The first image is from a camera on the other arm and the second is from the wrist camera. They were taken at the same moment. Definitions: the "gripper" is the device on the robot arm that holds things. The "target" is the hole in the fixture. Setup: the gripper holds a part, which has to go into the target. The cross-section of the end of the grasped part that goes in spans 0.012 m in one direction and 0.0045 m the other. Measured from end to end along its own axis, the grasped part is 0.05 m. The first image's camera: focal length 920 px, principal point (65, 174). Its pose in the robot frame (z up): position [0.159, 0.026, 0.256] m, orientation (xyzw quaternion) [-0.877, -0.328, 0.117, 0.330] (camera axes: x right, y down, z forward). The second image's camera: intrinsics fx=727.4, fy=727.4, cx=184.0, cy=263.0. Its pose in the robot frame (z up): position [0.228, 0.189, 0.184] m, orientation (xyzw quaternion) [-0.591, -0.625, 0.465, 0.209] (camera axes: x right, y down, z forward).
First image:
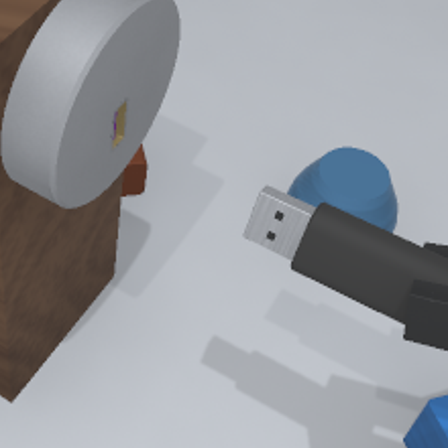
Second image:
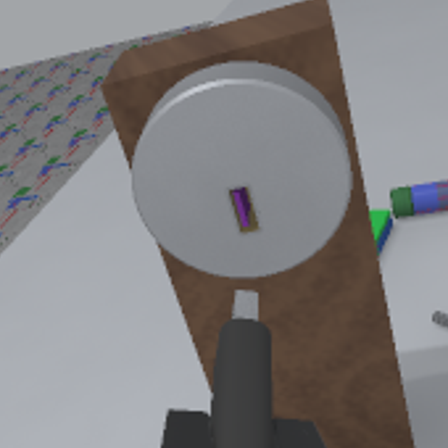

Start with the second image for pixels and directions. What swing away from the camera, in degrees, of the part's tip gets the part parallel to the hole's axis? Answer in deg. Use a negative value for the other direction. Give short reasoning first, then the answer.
If it were straight, the part would be seen about 36° from end-on
It's seen about 36° from end-on
Its rear end leans 36 - 36 = 0°
=> 0
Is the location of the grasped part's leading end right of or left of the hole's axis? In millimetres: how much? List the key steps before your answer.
Tip at (243, 314), hole at (244, 210)
Gap along the axis ≈ 35.2 mm
Pushed straight in, it lands at (250, 230)
Its miss has a component of 7.5 px right
Scale that way ≈ 4.1 px/mm
Offset = 7.5 / 4.1 = 1.8 mm
=> right, 1.8 mm
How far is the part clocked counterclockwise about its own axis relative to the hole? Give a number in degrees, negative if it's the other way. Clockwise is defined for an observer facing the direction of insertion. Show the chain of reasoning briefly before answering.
Across its tip, its midline runs from (232, 312) to (254, 315)
Matched to the hole, that would run from (232, 316) to (253, 312)
So it's rolled about 22° clockwise
=> -22
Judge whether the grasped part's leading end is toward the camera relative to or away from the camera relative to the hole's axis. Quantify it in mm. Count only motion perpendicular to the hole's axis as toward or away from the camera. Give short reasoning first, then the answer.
The second image: tip at (243, 314), hole at (244, 210)
The first image: tip at (254, 210), hole at (119, 125)
Let g be the gap along the axis, d the offset away from the second image's camera, and s the offset to the right in the second image
s ≈ 1.8 mm
In the second image it looks 21.2 mm out along the axis: 0.47 g + 0.88 d - 0.01 s = 21.2
In the first image it looks 34.6 mm out along the axis: 0.94 g + 0.18 d + 0.29 s = 34.6
Solving: g = 35.2 mm, d = 5.3 mm
=> away, 5.3 mm
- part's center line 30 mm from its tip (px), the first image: (386, 273)
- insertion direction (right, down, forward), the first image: [-0.82, -0.44, 0.37]
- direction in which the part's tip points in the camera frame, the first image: [-0.84, -0.42, 0.35]
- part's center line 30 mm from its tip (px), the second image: (240, 416)
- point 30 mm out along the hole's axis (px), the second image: (237, 277)
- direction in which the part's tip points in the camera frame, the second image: [0.09, -0.52, 0.85]
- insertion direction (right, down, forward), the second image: [0.12, -0.53, 0.84]
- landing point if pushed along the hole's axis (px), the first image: (118, 142)
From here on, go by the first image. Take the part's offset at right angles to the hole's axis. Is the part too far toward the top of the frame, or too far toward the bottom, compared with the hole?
Too far toward the bottom
